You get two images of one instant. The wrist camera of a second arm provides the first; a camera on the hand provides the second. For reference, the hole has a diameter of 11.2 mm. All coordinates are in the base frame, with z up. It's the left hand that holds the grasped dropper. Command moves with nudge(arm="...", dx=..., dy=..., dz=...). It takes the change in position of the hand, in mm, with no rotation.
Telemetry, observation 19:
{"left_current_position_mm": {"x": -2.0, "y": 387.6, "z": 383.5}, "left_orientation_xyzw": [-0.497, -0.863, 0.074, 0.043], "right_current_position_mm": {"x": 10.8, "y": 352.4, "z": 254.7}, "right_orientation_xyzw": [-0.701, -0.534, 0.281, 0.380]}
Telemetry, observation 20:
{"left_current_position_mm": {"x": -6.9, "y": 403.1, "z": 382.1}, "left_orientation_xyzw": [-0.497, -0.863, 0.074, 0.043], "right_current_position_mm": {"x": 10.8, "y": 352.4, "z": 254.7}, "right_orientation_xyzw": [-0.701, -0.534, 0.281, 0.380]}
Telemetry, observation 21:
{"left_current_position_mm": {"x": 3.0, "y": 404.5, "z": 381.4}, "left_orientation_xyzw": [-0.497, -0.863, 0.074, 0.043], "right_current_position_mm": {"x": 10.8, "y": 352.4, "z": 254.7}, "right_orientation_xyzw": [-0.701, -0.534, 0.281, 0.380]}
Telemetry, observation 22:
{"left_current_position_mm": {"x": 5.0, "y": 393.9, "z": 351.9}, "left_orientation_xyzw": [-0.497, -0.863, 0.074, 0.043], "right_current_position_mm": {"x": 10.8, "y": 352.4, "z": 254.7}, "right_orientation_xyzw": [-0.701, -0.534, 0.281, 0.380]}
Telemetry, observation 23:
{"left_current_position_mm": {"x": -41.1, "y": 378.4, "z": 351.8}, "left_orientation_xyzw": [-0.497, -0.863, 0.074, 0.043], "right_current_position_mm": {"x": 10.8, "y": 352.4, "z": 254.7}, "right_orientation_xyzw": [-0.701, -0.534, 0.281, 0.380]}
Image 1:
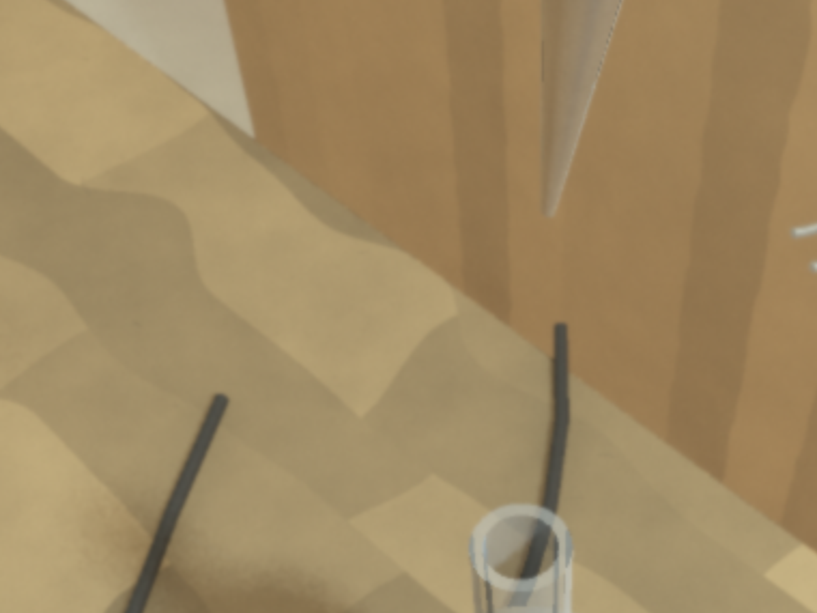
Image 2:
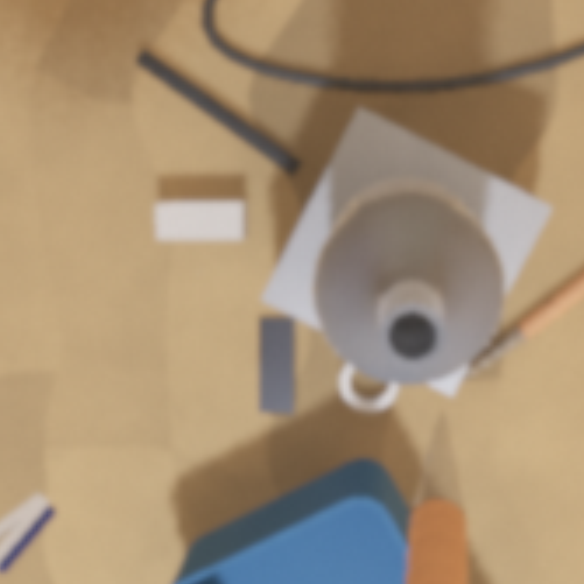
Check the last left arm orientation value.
[-0.497, -0.863, 0.074, 0.043]

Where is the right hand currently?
{"x": 10.8, "y": 352.4, "z": 254.7}

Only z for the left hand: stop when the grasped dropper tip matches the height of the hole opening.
nudge(arm="left", dx=0.0, dy=0.0, dz=-64.2)

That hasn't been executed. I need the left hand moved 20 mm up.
nudge(arm="left", dx=0.0, dy=0.0, dz=20.0)
